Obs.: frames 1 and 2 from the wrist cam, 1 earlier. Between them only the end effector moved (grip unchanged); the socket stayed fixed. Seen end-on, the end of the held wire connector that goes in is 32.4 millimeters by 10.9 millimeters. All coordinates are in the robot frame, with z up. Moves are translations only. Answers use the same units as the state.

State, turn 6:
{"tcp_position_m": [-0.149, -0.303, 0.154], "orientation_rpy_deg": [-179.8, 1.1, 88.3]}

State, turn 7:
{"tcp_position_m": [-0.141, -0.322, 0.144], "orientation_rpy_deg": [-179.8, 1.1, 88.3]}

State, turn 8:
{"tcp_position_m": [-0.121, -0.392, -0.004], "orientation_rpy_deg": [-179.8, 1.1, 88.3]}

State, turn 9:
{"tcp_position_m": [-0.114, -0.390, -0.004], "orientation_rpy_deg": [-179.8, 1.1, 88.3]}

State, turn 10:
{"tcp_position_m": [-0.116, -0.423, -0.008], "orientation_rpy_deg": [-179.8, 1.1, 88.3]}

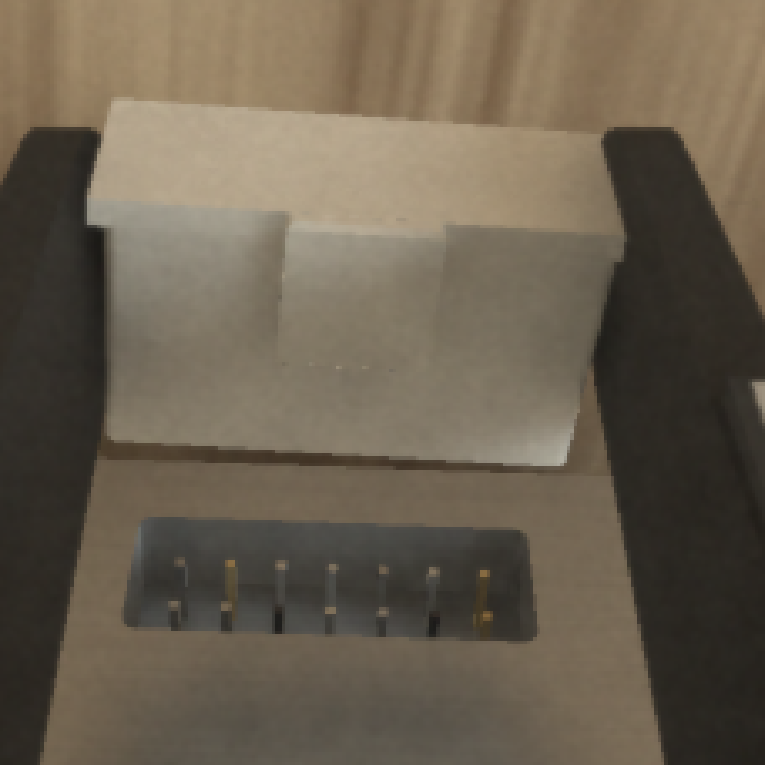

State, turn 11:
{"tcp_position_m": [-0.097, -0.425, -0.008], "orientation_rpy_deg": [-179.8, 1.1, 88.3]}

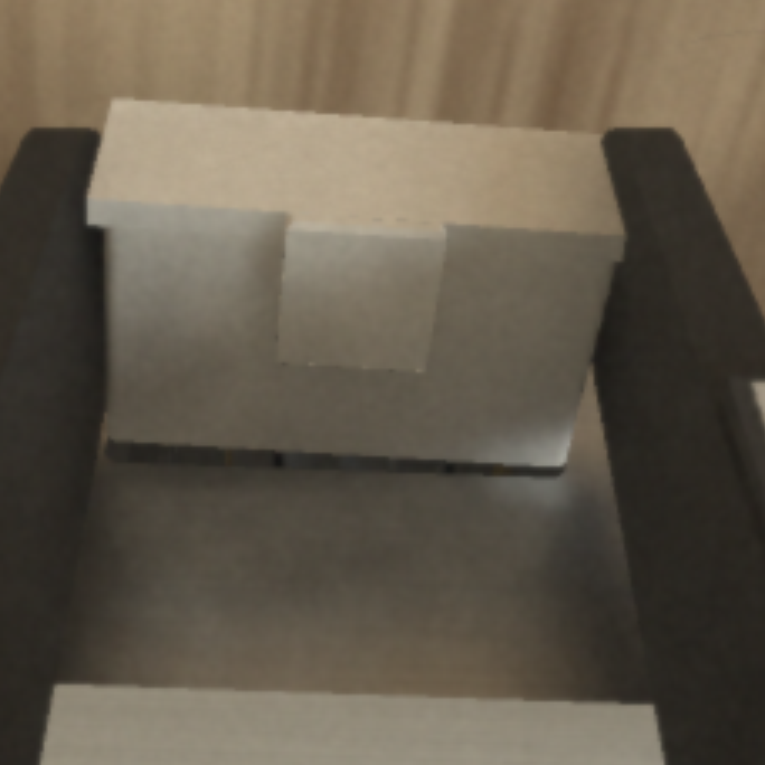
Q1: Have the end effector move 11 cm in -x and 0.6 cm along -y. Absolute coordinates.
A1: [-0.207, -0.431, -0.008]
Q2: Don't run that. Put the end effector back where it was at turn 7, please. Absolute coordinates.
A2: [-0.141, -0.322, 0.144]
